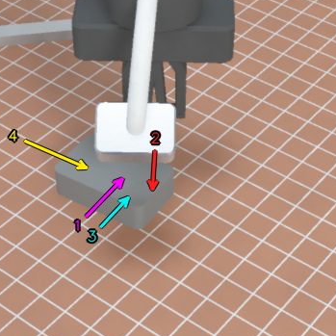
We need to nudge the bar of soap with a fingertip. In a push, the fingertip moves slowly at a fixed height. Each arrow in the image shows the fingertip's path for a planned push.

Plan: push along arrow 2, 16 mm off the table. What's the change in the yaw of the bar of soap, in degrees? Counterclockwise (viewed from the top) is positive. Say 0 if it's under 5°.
-34
